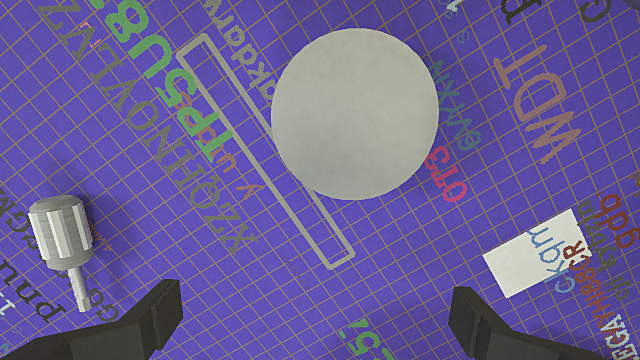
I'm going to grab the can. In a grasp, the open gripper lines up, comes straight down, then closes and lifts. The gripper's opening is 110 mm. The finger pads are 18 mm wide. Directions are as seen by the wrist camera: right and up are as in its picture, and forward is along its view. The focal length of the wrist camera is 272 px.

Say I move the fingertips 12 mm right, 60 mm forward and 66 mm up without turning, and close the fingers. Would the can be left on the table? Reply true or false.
false

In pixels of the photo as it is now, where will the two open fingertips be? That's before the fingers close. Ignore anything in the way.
(249, 151) and (424, 156)

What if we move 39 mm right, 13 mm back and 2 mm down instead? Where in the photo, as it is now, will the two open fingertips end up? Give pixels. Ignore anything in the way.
(271, 320) and (576, 328)

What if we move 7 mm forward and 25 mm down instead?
(190, 347) and (442, 353)

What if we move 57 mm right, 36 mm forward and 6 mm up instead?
(321, 258) and (524, 263)

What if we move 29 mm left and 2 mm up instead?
(110, 293) and (379, 299)
